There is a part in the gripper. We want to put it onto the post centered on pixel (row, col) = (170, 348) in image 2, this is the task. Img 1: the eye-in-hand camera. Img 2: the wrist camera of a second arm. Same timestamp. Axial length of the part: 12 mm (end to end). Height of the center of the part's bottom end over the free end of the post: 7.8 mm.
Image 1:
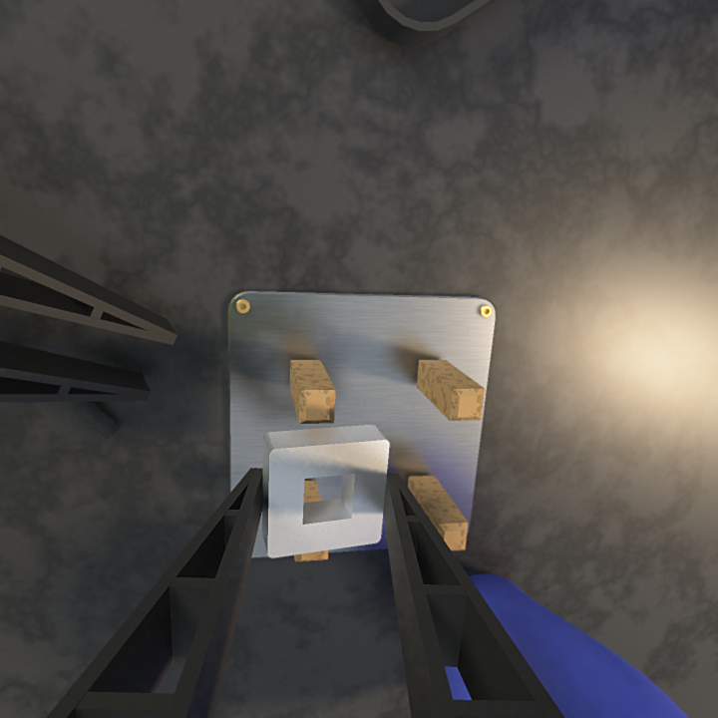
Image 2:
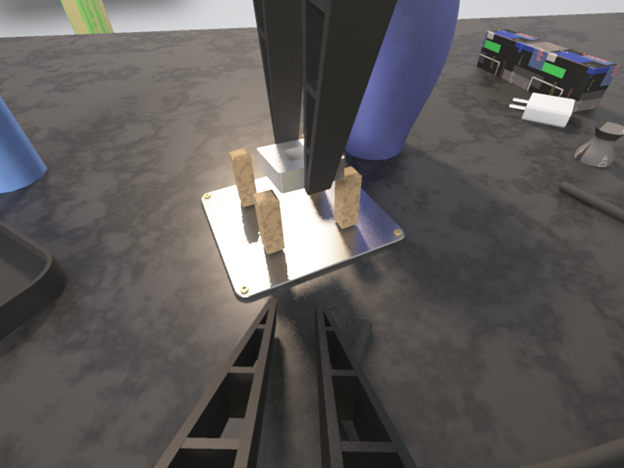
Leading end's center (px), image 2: x=300, y=172

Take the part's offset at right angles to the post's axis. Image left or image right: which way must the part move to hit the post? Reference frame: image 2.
Image right

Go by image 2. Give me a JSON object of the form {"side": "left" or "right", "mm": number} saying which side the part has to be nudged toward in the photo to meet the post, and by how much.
{"side": "right", "mm": 27.5}
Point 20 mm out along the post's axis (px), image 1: x=320, y=587
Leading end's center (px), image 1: x=319, y=479
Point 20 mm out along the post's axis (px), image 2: x=350, y=140
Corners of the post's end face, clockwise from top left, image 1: x=302, y=540, x=324, y=539, x=323, y=558, x=301, y=559

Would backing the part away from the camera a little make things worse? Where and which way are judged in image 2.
No

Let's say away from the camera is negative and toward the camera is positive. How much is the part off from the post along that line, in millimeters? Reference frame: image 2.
+13.9 mm
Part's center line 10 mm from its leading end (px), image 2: x=299, y=155
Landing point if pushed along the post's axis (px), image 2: x=301, y=184
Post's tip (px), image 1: x=312, y=549
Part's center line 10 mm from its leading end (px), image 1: x=327, y=496
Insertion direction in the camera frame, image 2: [0.02, 0.73, 0.68]

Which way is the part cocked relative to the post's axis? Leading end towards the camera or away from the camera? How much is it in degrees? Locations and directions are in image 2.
Towards, 7°

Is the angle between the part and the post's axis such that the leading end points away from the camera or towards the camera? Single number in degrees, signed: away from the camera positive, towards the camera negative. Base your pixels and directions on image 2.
-7
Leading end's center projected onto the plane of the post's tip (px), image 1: x=316, y=468
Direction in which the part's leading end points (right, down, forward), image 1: [-0.30, -0.30, 0.90]

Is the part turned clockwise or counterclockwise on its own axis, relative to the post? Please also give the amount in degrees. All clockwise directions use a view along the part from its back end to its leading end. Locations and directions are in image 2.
0°

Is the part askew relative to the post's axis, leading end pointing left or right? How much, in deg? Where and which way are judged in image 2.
Right, 1°

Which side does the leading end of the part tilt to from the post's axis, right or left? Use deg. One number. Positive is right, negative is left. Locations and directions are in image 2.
+1
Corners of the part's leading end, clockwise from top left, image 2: x=259, y=167, x=316, y=154, x=345, y=178, x=281, y=194
